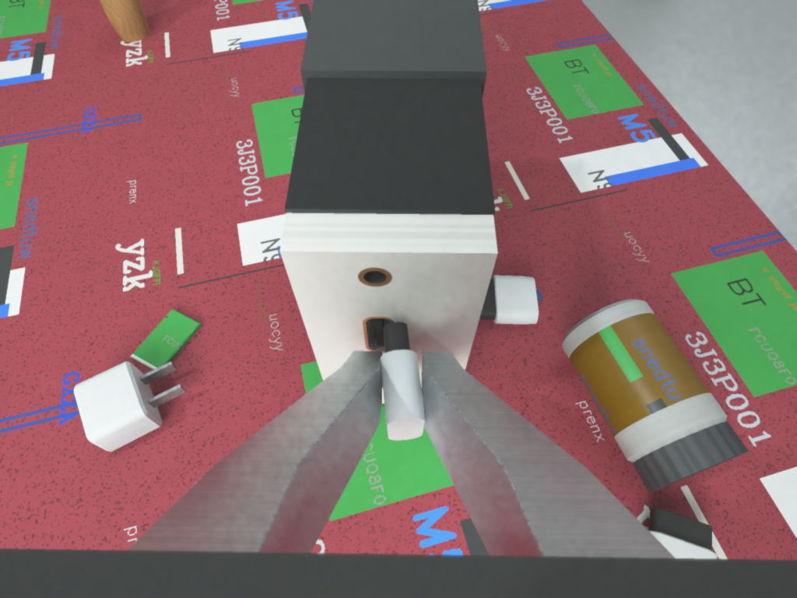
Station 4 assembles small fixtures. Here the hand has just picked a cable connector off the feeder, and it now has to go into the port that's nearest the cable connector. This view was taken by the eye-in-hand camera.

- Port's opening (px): (379, 335)
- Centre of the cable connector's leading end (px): (395, 337)
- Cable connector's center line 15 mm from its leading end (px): (400, 381)
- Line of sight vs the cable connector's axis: 66°
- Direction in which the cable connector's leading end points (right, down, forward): [-0.10, -0.88, 0.47]
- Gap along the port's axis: 2 mm
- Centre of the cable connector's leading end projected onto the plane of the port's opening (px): (395, 331)
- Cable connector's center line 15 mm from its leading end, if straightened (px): (394, 380)
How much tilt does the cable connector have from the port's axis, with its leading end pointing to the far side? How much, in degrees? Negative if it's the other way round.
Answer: -3
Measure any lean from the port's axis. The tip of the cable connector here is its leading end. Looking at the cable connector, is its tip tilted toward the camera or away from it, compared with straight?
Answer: toward
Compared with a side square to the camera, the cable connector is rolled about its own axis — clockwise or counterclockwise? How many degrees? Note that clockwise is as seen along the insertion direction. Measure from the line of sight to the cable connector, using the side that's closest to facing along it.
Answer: 2° clockwise
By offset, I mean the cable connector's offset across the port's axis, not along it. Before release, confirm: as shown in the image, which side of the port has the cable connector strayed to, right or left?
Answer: Right
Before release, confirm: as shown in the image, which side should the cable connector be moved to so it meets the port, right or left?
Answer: Left
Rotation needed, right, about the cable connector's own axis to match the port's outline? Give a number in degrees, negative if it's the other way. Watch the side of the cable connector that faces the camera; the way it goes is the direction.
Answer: 0
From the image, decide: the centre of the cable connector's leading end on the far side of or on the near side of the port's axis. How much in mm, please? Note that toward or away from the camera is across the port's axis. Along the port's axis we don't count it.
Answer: 3 mm to the near side
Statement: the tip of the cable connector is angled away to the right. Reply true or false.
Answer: false
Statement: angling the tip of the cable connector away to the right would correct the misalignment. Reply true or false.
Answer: true
